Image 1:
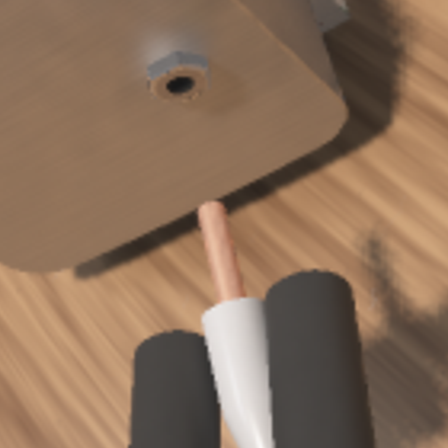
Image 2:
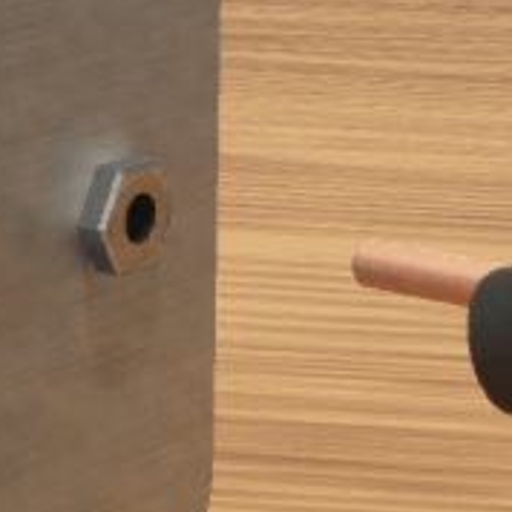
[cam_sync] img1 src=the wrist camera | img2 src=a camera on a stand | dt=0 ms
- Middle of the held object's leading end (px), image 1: (210, 205)
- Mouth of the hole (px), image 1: (180, 85)
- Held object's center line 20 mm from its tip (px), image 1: (238, 326)
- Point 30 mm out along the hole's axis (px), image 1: (218, 247)
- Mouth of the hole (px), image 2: (140, 218)
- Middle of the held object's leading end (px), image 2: (361, 261)
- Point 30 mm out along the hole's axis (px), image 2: (431, 277)
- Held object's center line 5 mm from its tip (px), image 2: (412, 271)
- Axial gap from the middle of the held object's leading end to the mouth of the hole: 23 mm
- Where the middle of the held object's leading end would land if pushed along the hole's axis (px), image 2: (142, 217)
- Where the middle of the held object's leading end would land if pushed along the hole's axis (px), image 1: (182, 84)
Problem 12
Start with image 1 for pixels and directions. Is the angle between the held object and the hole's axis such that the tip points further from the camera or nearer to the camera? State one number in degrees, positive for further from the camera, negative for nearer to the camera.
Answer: 0.3
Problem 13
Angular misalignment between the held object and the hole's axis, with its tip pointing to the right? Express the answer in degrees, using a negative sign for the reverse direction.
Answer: 0.2
